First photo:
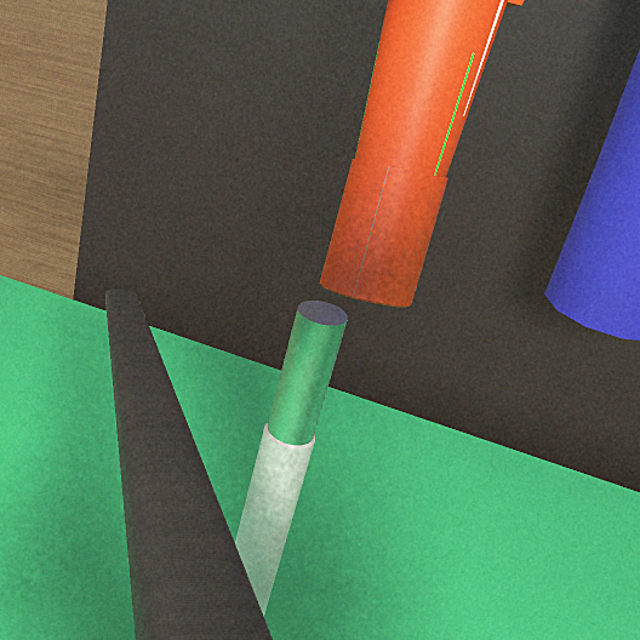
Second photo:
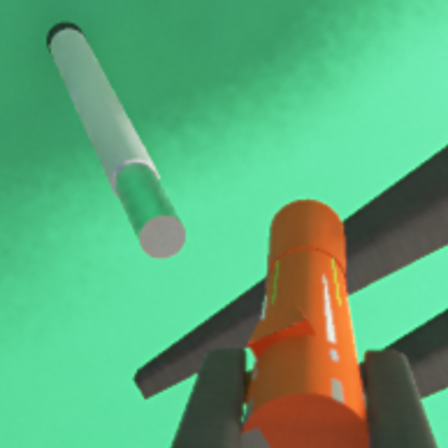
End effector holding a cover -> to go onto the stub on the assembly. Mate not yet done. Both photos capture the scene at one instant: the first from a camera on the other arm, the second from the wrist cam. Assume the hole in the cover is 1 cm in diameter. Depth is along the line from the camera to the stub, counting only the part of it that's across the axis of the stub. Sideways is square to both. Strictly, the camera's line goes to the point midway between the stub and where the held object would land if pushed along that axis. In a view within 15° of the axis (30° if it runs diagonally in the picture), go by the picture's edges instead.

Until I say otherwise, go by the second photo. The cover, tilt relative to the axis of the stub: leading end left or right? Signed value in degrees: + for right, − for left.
16
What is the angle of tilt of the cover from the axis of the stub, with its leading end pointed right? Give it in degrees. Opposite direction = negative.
16
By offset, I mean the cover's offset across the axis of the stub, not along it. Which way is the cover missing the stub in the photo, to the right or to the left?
It's missing it to the right.
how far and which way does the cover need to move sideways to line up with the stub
24 mm left
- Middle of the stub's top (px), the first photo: x=322, y=312
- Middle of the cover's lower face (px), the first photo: x=364, y=294
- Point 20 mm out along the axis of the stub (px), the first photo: x=349, y=215
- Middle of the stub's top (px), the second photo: x=162, y=237
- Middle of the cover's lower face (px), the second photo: x=306, y=232
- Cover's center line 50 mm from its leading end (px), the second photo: x=305, y=377
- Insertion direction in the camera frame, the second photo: [-0.31, -0.51, 0.80]
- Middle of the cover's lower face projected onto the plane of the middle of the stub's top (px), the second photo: x=280, y=196
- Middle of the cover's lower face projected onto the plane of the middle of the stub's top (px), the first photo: x=337, y=385
